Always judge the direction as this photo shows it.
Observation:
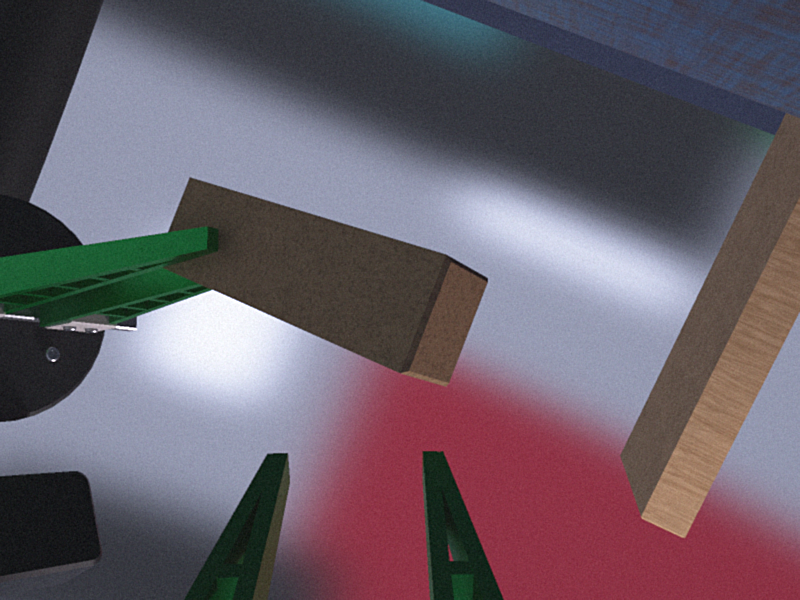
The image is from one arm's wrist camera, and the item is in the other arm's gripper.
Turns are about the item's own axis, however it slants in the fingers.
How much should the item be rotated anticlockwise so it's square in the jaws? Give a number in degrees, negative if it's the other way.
+7

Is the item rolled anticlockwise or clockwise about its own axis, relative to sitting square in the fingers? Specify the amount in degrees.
Clockwise, 7°
